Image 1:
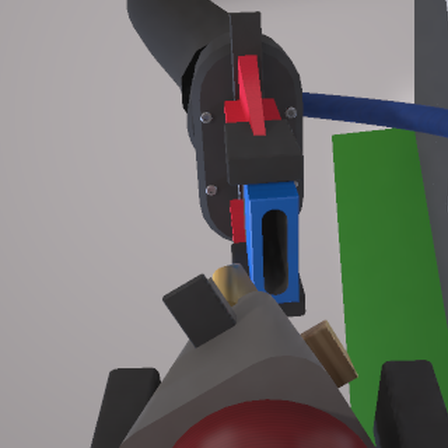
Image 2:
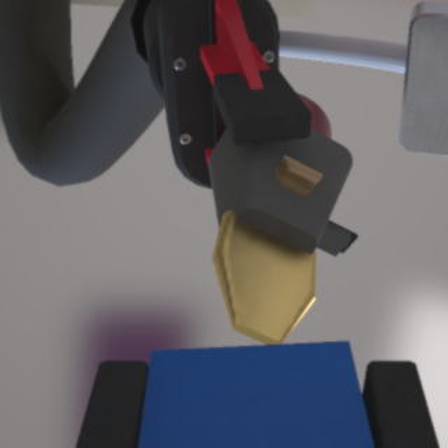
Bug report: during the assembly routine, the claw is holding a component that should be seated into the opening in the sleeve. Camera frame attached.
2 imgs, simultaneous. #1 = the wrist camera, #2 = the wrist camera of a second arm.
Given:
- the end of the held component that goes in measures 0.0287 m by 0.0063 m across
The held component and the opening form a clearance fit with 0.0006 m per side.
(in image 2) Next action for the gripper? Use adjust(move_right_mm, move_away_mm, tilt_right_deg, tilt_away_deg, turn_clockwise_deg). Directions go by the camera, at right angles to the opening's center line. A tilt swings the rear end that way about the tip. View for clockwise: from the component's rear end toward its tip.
adjust(-1.4, -9.5, -10, 0, 28)
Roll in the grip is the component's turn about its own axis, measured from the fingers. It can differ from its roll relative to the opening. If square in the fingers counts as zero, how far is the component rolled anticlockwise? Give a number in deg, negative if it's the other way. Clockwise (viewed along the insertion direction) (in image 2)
28
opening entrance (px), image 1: x=275, y=253
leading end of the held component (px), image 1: x=246, y=281
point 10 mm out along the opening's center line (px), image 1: x=279, y=274
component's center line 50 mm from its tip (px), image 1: x=262, y=423
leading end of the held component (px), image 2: x=256, y=336
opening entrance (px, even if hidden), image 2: x=251, y=367
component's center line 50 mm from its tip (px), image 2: x=275, y=194
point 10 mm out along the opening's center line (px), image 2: x=249, y=323
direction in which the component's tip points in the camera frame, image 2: [-0.11, 0.50, -0.86]
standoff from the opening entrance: 14 mm
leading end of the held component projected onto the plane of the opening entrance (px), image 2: x=260, y=396
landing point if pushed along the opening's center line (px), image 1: x=243, y=251
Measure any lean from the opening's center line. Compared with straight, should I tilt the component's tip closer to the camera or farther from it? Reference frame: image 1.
Closer to the camera.
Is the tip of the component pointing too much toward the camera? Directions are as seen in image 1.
No
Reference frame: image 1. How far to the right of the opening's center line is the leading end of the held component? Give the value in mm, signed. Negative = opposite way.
-9
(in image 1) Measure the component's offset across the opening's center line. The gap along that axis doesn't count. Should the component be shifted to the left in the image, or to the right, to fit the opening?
It should be shifted to the right.
